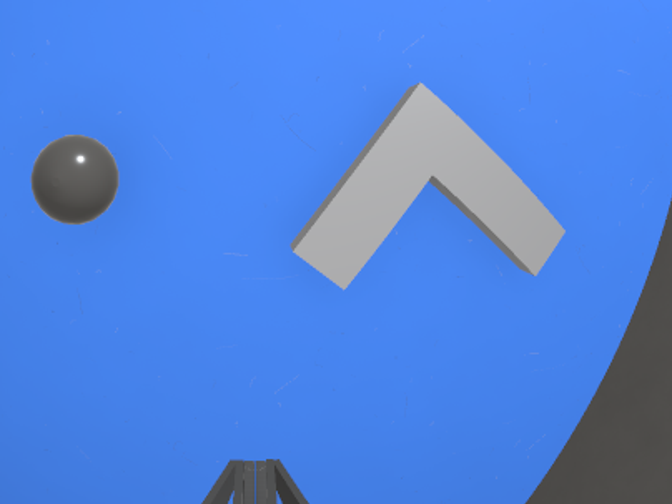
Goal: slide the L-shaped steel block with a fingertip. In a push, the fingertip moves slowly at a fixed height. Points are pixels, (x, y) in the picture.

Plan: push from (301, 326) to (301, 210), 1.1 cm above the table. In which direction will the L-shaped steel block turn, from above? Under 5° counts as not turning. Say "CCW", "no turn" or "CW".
CW

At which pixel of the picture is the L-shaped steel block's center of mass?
(438, 193)

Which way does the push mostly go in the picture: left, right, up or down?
up
